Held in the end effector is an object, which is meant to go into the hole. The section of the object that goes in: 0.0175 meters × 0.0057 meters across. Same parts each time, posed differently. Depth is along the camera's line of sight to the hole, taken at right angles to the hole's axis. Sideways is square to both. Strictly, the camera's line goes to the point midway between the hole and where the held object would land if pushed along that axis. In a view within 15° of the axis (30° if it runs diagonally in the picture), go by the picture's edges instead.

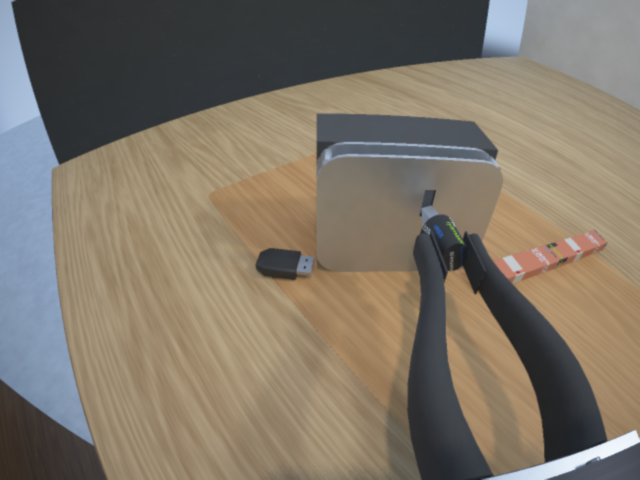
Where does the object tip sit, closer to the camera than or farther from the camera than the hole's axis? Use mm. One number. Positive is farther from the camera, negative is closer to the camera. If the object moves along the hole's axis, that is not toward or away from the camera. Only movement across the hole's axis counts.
+3.2

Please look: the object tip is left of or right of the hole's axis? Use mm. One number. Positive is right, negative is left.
-3.4

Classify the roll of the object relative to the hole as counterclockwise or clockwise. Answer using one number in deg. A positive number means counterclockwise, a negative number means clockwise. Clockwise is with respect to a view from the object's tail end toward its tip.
+13

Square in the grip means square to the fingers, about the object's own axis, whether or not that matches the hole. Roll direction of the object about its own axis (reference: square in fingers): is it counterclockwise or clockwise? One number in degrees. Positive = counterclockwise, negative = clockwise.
+13
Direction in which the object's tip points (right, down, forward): [-0.15, -0.55, 0.82]

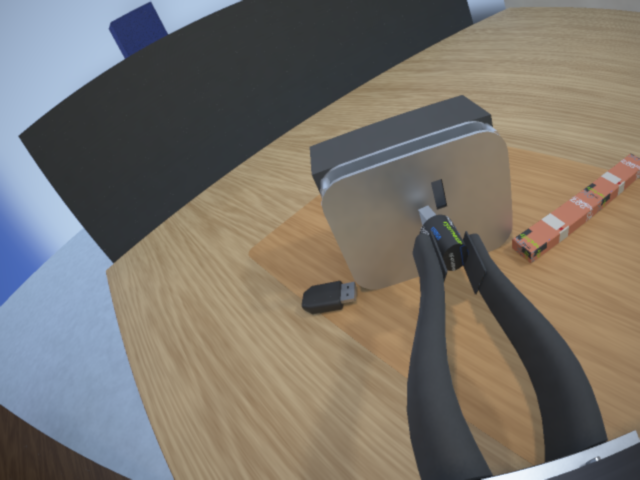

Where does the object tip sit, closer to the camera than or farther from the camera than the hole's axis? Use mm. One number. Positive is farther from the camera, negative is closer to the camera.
+7.3

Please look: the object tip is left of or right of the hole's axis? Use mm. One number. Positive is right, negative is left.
-12.9

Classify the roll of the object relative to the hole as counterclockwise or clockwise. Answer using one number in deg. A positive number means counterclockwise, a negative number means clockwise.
0

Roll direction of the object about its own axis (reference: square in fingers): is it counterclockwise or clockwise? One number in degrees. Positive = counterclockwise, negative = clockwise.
+22
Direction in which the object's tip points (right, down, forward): [-0.17, -0.55, 0.81]

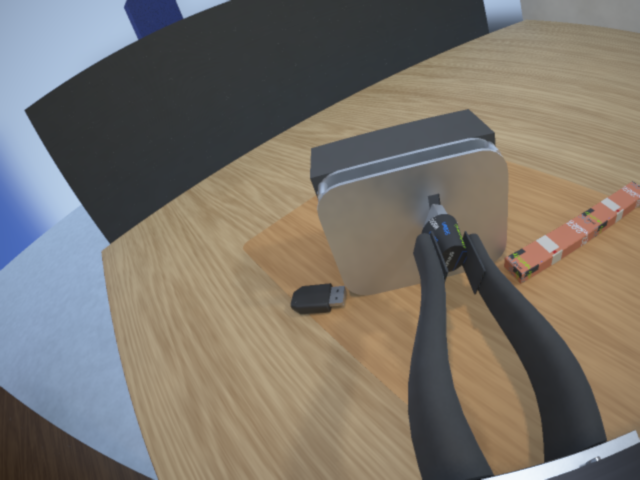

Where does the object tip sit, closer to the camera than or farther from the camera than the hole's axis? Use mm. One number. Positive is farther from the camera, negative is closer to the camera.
+4.1

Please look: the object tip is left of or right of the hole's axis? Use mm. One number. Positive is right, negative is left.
-3.7

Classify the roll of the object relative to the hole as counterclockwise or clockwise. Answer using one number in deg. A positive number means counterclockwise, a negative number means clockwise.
-26

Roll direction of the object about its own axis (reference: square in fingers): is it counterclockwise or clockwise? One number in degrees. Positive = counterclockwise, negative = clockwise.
-9
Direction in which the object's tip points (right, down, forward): [-0.04, -0.61, 0.79]

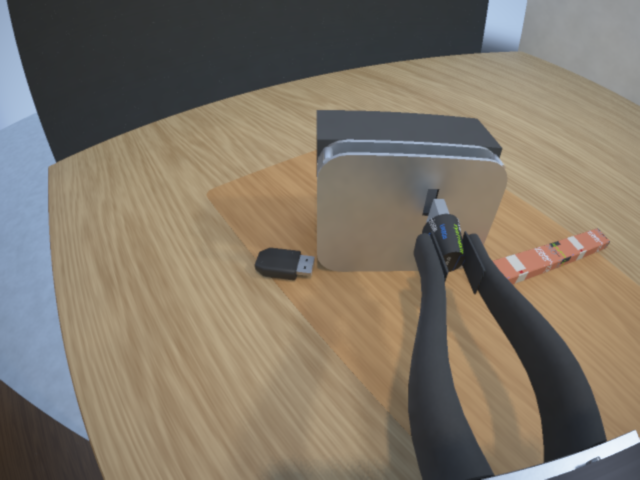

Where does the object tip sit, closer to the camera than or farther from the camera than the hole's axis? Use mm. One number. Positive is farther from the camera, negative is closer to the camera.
+1.7

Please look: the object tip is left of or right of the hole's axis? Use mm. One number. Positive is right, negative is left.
+0.6

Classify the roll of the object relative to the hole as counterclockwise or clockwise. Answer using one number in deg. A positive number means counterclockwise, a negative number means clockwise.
0

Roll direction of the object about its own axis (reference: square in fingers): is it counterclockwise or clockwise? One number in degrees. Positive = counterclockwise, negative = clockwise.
0
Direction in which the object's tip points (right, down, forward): [-0.01, -0.76, 0.65]

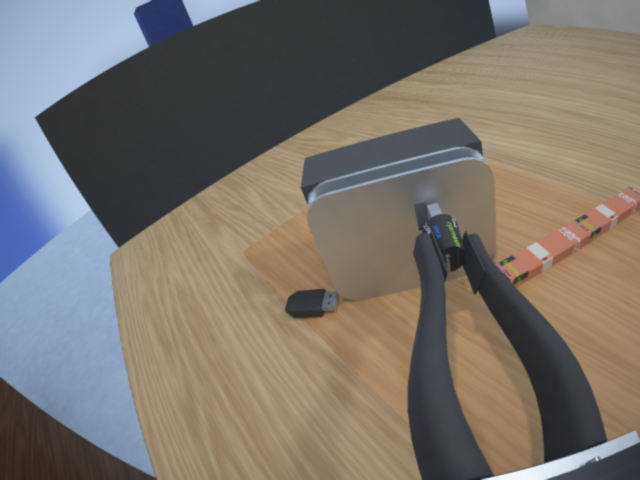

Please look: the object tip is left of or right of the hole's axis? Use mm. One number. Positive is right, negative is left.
+5.9

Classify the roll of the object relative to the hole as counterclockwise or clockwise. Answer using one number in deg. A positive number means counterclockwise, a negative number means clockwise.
-1

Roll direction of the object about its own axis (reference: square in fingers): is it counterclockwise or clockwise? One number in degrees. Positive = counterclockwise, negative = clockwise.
+17
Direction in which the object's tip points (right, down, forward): [0.00, -0.63, 0.78]

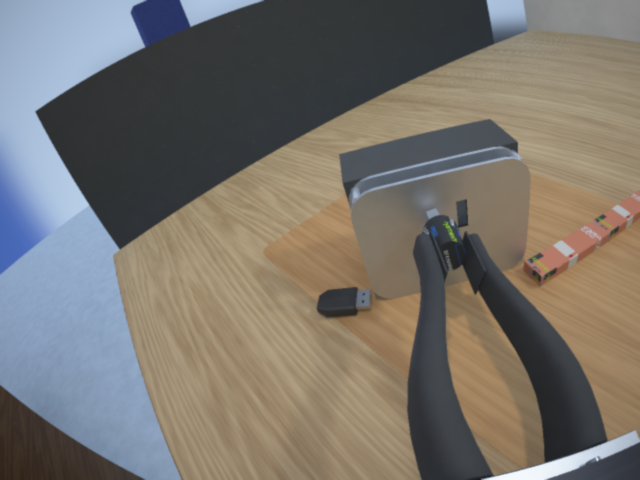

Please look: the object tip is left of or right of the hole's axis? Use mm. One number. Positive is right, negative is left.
-15.9

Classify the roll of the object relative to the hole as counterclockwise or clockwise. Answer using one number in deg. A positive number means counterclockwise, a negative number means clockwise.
+8

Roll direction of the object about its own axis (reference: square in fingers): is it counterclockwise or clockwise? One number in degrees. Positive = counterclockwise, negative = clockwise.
+25
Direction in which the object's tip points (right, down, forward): [0.06, -0.49, 0.87]
